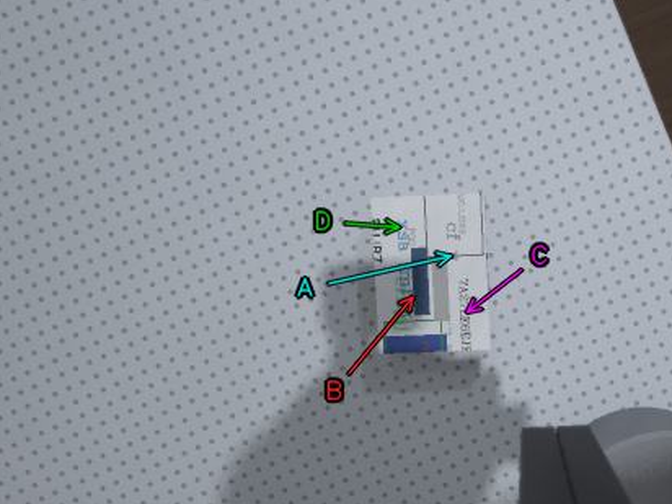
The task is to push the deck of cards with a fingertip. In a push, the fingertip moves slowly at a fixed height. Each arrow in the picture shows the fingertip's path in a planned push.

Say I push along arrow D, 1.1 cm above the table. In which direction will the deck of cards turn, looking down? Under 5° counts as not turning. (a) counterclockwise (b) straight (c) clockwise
c
